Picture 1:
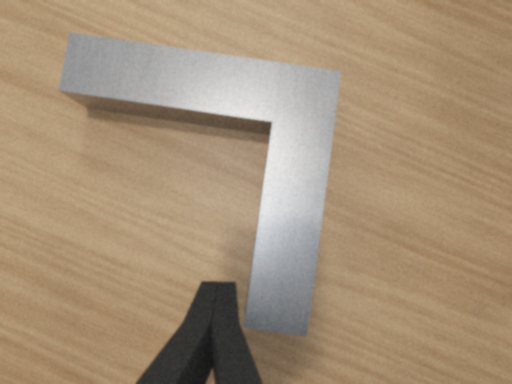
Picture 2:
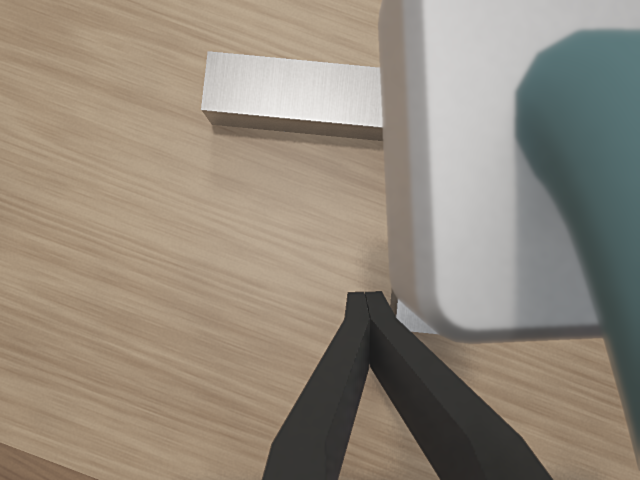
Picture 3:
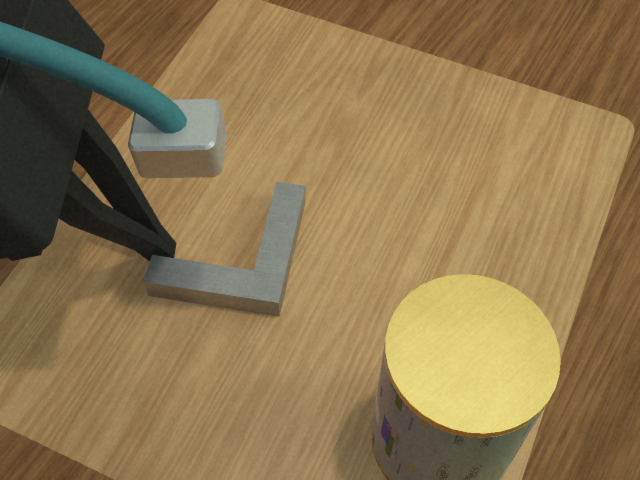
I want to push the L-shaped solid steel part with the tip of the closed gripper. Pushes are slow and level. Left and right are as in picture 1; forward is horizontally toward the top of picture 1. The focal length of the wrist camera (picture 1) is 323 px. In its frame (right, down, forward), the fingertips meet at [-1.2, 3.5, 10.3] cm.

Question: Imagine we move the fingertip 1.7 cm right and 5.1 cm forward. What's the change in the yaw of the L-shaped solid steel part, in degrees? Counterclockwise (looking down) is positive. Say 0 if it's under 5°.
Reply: 14
